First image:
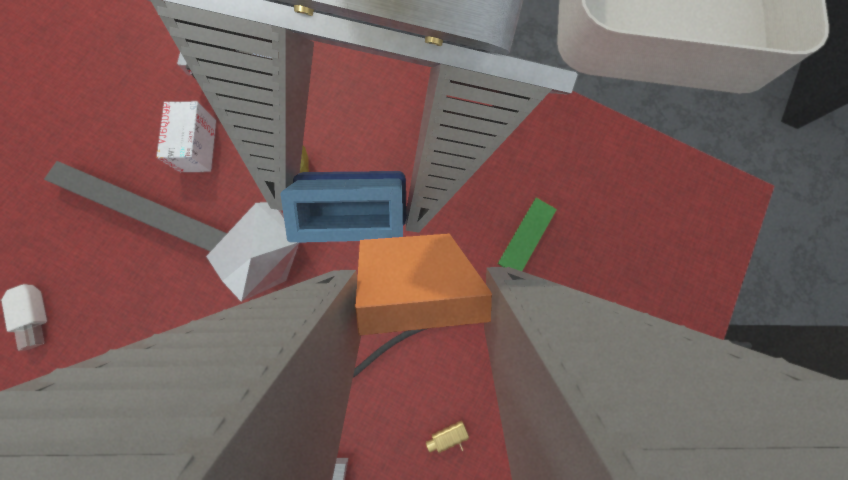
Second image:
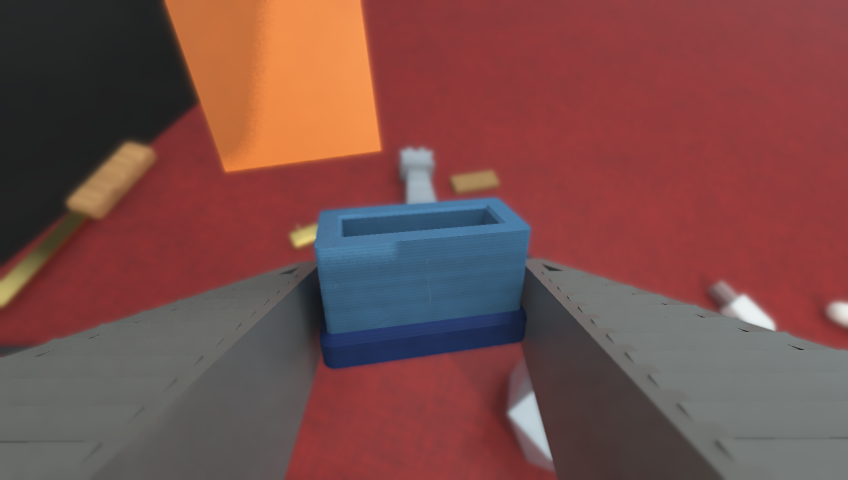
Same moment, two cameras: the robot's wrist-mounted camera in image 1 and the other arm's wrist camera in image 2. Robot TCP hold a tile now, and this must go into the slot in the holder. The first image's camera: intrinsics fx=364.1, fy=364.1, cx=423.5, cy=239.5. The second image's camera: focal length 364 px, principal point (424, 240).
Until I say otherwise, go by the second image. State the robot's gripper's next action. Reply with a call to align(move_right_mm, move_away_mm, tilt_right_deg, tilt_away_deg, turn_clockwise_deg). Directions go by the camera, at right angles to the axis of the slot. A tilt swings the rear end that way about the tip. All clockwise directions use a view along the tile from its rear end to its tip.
align(18.1, -6.0, 5, 2, 1)
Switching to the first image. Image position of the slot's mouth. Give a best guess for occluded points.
(343, 216)
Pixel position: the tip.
(405, 246)
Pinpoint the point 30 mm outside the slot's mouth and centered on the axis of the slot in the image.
(323, 254)
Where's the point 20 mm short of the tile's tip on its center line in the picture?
(414, 275)
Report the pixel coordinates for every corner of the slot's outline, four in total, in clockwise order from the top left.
(295, 203), (388, 201), (389, 227), (299, 230)
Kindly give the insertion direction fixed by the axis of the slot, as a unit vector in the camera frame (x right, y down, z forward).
[-0.06, -0.34, 0.94]
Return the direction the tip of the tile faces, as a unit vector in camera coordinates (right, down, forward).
[-0.14, -0.31, 0.94]
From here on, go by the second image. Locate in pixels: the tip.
(307, 157)
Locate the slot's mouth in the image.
(419, 219)
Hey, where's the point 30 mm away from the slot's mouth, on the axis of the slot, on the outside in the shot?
(417, 17)
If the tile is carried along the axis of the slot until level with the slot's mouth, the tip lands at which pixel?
(315, 213)
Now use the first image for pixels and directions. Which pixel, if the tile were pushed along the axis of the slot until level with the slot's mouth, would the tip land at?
(405, 234)
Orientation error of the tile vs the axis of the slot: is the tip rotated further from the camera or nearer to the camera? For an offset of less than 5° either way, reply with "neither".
neither
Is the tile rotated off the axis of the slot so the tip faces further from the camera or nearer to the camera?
further
